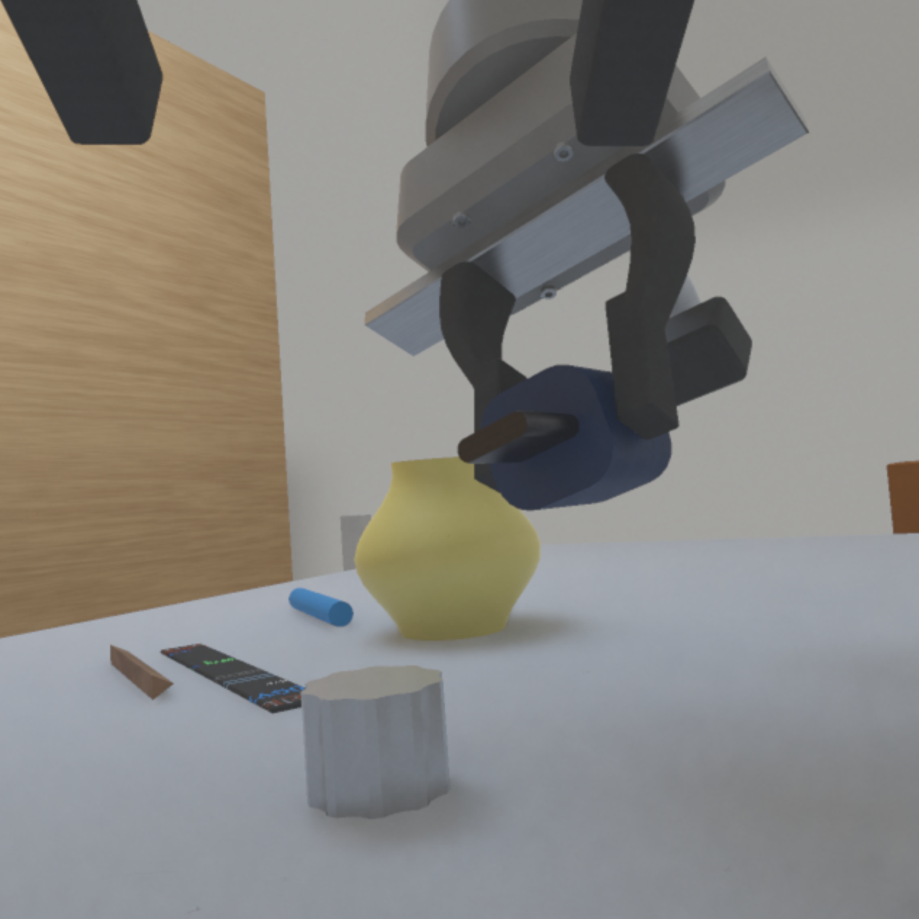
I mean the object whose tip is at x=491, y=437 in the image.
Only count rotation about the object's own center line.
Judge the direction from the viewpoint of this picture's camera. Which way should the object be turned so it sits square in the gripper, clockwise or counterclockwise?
clockwise
